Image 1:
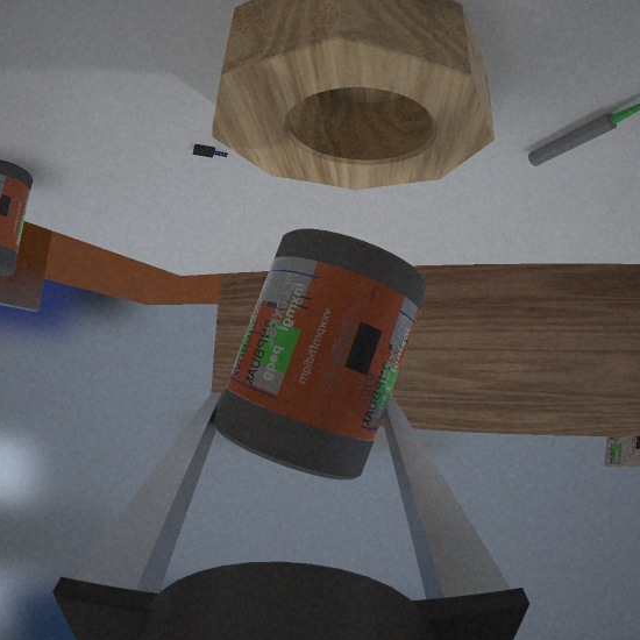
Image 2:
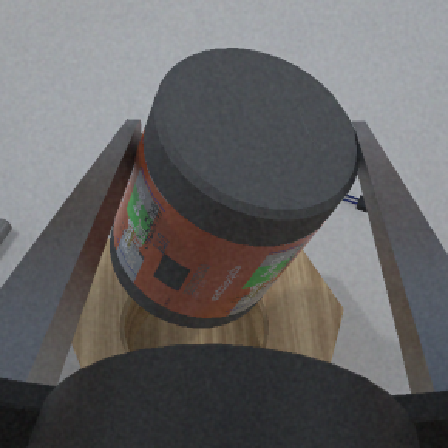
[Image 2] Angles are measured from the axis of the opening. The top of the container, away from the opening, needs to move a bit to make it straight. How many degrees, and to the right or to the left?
16° to the left
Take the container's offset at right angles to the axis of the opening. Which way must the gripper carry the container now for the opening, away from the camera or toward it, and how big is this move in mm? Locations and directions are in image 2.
Toward the camera, 6 mm.
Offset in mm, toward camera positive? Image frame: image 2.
-6 mm
